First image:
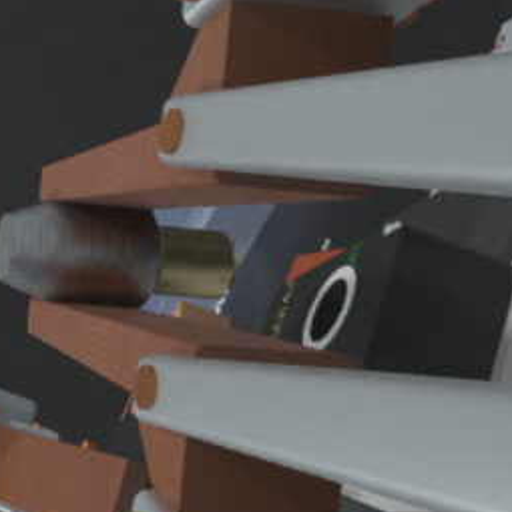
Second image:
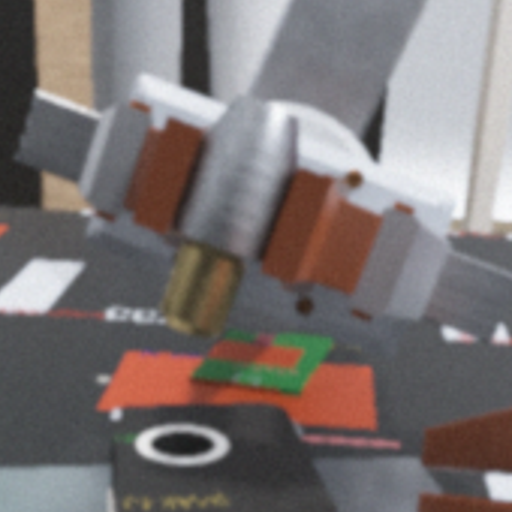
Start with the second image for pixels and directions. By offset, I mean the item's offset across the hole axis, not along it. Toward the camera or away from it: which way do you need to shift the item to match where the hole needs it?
Toward

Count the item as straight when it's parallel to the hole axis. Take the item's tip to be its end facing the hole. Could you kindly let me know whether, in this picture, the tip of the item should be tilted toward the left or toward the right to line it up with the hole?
The tip should be tilted toward the right.

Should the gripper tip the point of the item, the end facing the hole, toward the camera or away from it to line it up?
Away from it

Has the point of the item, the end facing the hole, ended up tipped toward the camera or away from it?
Toward the camera

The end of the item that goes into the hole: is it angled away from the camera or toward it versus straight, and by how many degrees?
Toward the camera, 11°
